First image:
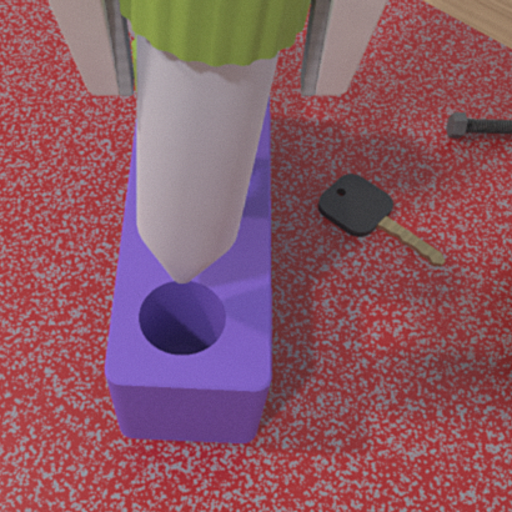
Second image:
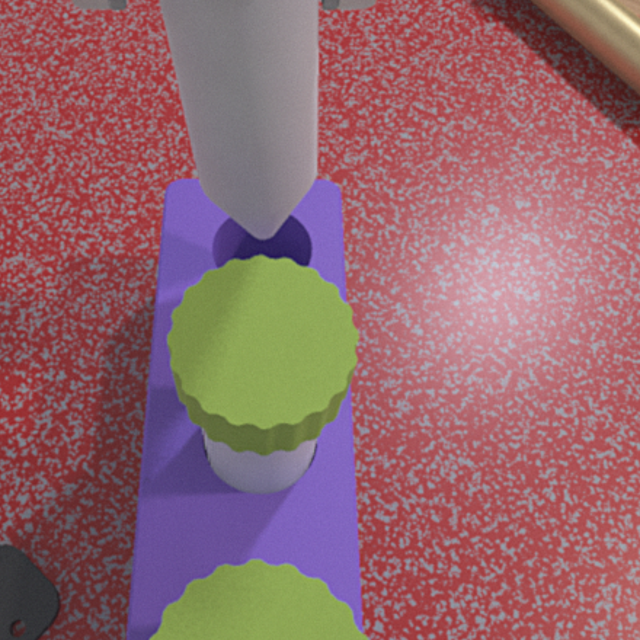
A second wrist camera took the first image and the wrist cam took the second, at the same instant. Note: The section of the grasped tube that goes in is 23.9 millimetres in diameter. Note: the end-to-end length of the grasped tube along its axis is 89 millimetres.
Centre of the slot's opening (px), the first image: (182, 316)
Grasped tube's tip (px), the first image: (182, 274)
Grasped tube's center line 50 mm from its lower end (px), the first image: (198, 128)
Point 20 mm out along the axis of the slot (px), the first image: (181, 276)
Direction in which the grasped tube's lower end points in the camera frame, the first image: [-0.11, 0.45, 0.89]
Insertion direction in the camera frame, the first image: [-0.04, 0.45, 0.89]
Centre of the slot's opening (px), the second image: (262, 248)
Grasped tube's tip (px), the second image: (263, 228)
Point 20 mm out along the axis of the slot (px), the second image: (262, 199)
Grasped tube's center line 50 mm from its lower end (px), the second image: (245, 56)
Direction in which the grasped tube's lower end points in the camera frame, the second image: [0.11, 0.46, 0.88]
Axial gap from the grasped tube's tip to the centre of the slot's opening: 14.9 mm
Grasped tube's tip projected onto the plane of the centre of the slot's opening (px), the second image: (262, 262)
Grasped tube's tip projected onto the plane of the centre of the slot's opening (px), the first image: (182, 304)

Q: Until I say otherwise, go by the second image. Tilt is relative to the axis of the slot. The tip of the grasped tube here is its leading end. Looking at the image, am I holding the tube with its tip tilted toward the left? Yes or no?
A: No

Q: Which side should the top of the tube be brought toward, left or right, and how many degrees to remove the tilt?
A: Right, 4°

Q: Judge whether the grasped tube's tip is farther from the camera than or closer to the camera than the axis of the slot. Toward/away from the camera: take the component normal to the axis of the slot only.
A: Closer

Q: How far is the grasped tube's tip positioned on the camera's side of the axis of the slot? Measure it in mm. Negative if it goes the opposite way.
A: 4.2

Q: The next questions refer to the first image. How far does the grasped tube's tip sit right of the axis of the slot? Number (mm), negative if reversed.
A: 0.1
